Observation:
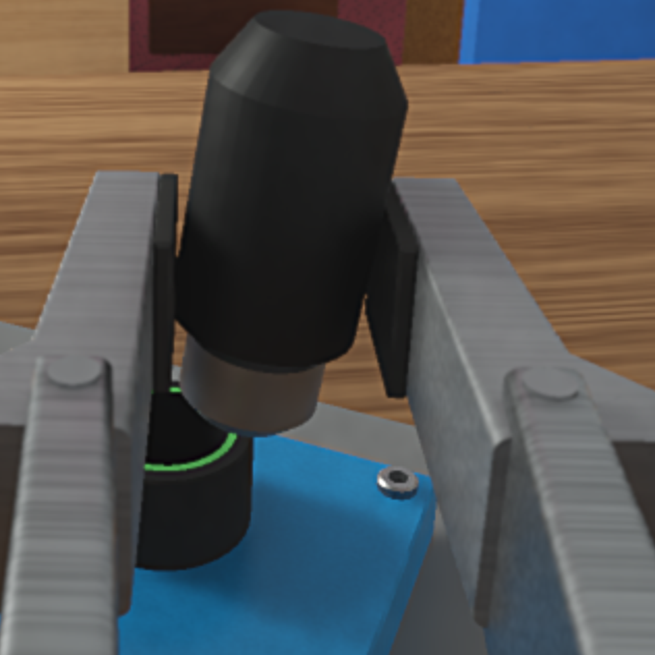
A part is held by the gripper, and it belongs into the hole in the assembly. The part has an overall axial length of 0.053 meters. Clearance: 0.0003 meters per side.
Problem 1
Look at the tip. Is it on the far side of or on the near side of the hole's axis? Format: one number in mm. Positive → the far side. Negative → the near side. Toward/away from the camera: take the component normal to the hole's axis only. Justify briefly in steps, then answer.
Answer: Tip at [244, 408], hole at [165, 426]
Gap along the axis ≈ 12.7 mm
Pushed straight in, it lands at [241, 488]
Its miss has a component of 59.1 px to the near side
Scale that way ≈ 4.24 px/mm
Offset = 59.1 / 4.24 = 13.9 mm
Answer: -13.9

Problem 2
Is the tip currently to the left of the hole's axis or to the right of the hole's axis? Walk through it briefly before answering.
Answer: Tip at [244, 408], hole at [165, 426]
Gap along the axis ≈ 12.7 mm
Pushed straight in, it lands at [241, 488]
Its miss has a component of 76.6 px right
Scale that way ≈ 6.99 px/mm
Offset = 76.6 / 6.99 = 11.0 mm
Answer: Right

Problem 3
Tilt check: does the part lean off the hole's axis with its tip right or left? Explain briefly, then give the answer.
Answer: Tip at [244, 408]
50 mm back along its center line: [315, 51]
If it were straight, that would be at [257, 47]
The difference has a component of 58.3 px right
At about 8.38 px/mm, that's 58.3 / 8.38 = 7.0 mm
Its rear end leans asin(7.0 / 50) = 8° that way, so its tip points left
Answer: Left
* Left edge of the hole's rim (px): [102, 425]
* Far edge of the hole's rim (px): [168, 391]
